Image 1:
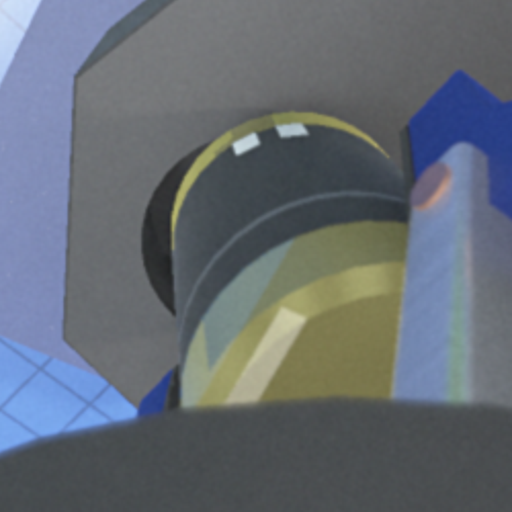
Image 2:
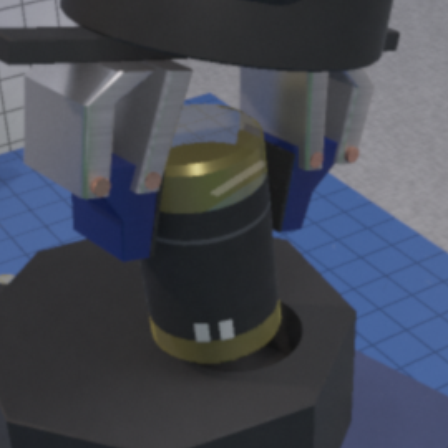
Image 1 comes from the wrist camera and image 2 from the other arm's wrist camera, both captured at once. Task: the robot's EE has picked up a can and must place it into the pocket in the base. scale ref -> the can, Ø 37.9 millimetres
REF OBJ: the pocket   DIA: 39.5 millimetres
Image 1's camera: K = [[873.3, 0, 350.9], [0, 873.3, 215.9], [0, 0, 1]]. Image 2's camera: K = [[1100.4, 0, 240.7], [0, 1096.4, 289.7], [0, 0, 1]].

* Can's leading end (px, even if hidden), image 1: [290, 224]
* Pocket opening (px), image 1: [260, 244]
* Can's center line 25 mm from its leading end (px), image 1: [317, 287]
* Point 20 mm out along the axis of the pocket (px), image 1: [266, 296]
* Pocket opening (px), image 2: [236, 330]
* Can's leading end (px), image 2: [216, 326]
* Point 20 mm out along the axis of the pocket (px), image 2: [235, 275]
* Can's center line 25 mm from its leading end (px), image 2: [207, 256]
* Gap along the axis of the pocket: 4.7 mm
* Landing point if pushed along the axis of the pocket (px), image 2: [217, 339]
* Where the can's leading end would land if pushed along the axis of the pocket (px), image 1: [288, 213]

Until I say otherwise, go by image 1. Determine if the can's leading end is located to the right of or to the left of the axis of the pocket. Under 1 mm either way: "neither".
Right

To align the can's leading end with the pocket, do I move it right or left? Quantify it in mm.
5.4 mm left

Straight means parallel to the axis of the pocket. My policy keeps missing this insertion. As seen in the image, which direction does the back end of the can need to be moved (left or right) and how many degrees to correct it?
Left, 4 degrees

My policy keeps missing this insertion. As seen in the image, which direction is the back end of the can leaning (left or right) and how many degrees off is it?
Right, 4 degrees

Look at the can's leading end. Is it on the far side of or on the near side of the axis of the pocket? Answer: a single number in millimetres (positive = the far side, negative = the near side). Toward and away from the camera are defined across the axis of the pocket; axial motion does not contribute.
-4.7

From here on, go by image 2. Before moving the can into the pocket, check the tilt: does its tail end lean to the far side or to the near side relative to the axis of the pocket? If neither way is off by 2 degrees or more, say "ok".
ok

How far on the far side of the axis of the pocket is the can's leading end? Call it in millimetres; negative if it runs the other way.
-4.1

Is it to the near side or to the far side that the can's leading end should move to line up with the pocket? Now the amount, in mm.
4.1 mm to the far side

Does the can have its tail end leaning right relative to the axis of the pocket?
No

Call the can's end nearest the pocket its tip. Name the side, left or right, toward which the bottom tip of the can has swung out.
right
